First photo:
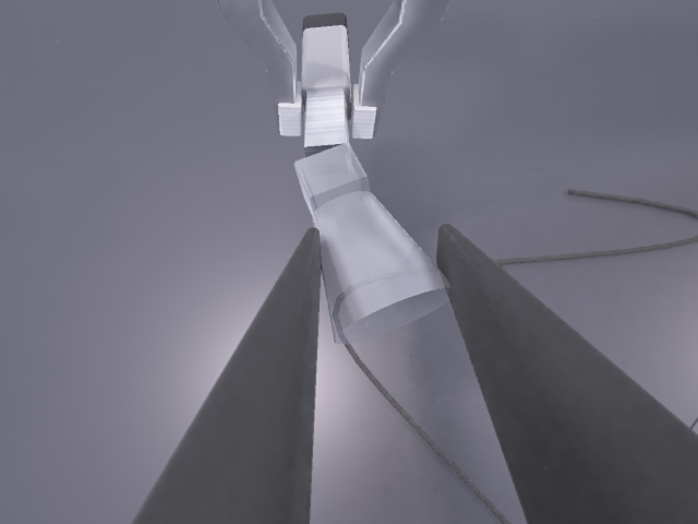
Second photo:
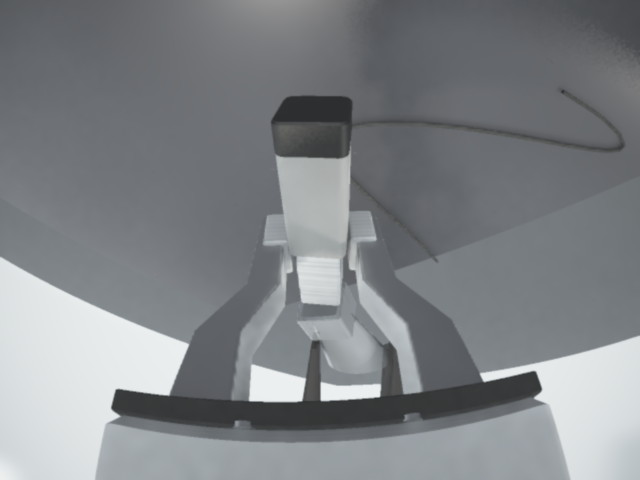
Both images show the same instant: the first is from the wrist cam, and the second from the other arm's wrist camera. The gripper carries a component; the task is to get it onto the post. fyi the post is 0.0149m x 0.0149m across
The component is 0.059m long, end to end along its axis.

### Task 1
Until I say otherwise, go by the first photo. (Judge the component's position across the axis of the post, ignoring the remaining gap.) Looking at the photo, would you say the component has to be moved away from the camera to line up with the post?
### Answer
Yes
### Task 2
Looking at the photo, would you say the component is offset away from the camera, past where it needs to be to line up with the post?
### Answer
No
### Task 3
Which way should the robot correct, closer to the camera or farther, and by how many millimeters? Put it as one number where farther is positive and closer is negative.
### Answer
+1.4 mm
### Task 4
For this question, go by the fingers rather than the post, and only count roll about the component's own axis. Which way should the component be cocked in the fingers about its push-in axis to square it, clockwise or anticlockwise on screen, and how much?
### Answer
clockwise, 6.4°
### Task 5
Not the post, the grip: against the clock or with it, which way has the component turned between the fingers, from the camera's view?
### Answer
against
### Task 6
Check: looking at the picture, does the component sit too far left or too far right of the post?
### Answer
Too far left
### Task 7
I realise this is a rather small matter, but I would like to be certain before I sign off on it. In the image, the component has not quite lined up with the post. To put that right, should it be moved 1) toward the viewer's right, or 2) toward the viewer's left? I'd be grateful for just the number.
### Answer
1
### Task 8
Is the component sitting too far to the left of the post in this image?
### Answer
Yes
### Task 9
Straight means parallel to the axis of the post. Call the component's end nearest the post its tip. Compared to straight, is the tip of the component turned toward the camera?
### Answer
No
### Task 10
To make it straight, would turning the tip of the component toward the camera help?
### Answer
Yes
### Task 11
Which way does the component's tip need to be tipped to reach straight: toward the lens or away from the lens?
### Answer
Toward the lens, by 2.7°.
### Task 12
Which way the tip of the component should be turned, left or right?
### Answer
It should be turned to the right.
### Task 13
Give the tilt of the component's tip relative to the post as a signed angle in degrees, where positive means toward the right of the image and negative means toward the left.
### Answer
-19.1°
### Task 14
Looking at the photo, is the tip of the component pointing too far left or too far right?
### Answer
It's pointing too far left.
